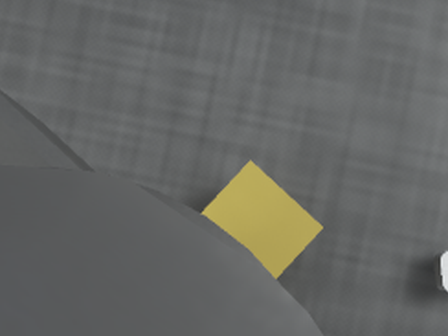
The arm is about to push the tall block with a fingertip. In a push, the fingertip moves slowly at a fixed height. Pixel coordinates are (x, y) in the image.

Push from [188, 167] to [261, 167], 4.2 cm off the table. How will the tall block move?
It slides, and turns clockwise by about 30° (seen from above).
